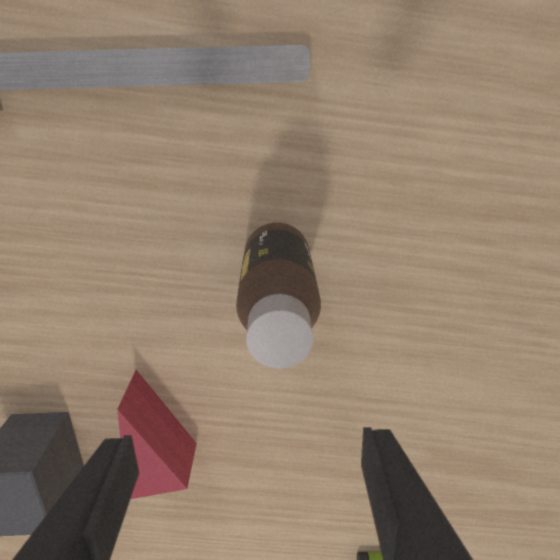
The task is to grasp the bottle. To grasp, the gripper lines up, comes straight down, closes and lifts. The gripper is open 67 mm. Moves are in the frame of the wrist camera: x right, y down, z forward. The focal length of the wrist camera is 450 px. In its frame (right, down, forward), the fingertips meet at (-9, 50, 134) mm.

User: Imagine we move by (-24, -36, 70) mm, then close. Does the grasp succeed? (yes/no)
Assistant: no

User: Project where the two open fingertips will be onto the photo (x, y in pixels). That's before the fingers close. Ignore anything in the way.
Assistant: (133, 314) and (281, 310)

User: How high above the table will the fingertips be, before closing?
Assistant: 85 mm

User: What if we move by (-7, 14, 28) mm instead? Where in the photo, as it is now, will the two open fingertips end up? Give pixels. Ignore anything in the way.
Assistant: (141, 462) and (327, 456)

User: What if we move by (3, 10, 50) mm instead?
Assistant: (182, 431) and (346, 425)

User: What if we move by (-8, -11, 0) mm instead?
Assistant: (109, 415) and (335, 408)

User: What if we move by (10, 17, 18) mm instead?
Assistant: (184, 482) and (382, 475)
